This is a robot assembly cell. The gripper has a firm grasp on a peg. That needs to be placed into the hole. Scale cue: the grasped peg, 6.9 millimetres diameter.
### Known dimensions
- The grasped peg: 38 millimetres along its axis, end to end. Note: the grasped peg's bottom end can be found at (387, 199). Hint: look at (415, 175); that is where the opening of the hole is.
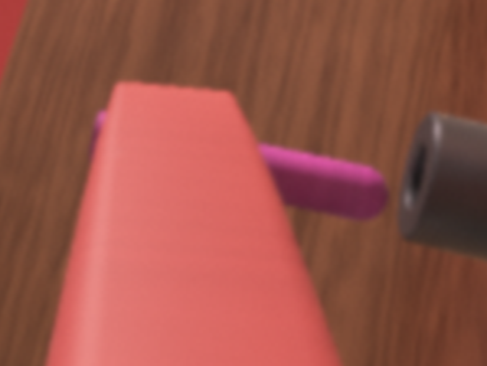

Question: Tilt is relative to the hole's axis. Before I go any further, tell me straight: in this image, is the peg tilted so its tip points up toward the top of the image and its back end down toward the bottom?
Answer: Yes

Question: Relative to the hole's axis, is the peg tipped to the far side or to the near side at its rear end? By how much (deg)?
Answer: 1° to the far side
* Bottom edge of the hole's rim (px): (409, 206)
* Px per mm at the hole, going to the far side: 1.7
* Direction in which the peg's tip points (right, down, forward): [0.97, 0.19, -0.14]
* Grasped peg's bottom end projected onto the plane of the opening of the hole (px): (409, 204)
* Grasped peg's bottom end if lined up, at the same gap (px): (393, 170)
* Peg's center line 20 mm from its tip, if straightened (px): (233, 161)
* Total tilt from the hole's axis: 2°
